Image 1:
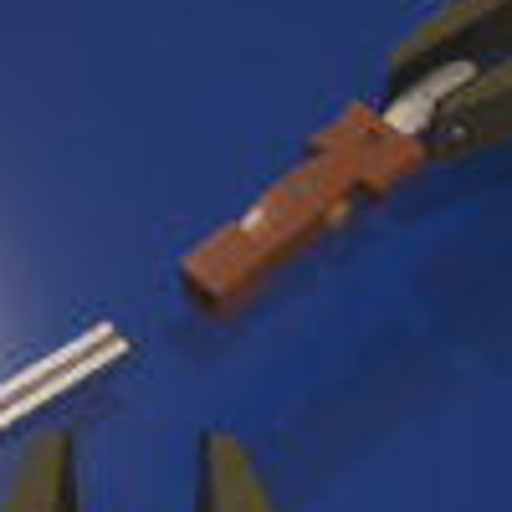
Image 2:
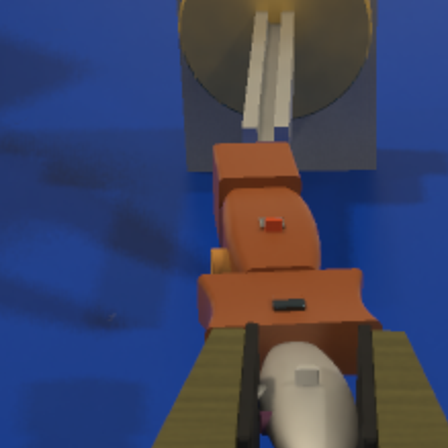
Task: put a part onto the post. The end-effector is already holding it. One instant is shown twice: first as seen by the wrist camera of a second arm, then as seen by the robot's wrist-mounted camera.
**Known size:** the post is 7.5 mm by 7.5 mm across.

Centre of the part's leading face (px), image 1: [197, 295]
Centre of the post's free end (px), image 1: [118, 344]
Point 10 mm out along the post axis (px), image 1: [158, 320]
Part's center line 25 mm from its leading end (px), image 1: [282, 223]
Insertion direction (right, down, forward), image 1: [-0.80, 0.53, -0.29]
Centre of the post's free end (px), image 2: [266, 149]
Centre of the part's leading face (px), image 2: [251, 178]
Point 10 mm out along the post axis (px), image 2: [264, 174]
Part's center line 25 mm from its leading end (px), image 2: [267, 243]
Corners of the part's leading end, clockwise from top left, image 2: [212, 143], [289, 141], [289, 213], [213, 216]
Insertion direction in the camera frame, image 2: [-0.01, -0.51, 0.86]
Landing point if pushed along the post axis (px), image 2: [255, 132]
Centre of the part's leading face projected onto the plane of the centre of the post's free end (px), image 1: [122, 341]

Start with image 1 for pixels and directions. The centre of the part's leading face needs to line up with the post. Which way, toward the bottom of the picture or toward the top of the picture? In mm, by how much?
0 mm

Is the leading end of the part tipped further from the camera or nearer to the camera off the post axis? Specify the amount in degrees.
1 degree nearer

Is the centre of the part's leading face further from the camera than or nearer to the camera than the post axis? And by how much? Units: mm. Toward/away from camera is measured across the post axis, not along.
3 mm nearer

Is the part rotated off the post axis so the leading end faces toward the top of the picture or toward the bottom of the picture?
Down

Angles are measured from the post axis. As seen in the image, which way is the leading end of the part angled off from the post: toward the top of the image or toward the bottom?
bottom
